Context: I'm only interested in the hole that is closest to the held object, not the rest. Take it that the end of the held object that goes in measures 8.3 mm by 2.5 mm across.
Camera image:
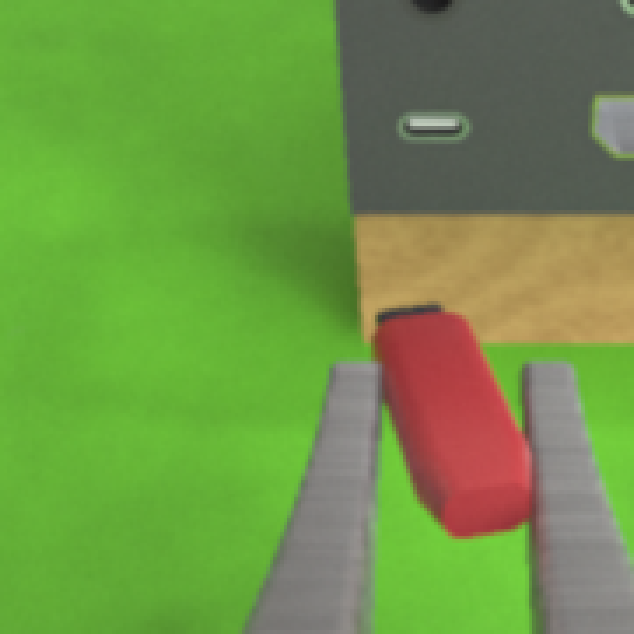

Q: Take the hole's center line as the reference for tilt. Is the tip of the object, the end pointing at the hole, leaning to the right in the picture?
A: No

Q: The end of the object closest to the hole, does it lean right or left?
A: It leans left.

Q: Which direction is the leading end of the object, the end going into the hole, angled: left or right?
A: left

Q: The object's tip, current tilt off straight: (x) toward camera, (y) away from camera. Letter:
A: y

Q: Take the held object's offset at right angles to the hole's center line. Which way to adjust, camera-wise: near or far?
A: Far.

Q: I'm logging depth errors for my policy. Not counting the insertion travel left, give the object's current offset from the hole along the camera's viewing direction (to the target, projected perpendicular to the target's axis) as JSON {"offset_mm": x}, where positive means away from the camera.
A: {"offset_mm": -0.9}

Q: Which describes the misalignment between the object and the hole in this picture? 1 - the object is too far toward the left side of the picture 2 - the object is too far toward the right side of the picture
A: 1

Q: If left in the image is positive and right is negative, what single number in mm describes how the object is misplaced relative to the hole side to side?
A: +2.5 mm
